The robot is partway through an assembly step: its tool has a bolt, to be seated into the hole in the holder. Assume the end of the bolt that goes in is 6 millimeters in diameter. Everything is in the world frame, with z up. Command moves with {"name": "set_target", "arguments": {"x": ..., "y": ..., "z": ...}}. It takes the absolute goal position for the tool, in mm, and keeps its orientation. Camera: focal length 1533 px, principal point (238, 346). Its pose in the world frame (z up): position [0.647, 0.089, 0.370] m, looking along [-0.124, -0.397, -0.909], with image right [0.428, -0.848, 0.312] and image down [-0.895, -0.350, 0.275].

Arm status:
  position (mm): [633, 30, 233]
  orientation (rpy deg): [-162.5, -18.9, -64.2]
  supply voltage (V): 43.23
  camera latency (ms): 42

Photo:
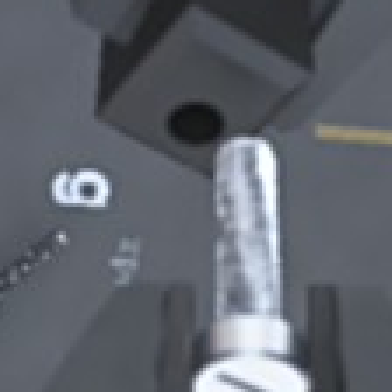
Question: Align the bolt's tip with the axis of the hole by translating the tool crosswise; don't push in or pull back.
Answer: {"name": "set_target", "arguments": {"x": 629, "y": 33, "z": 230}}
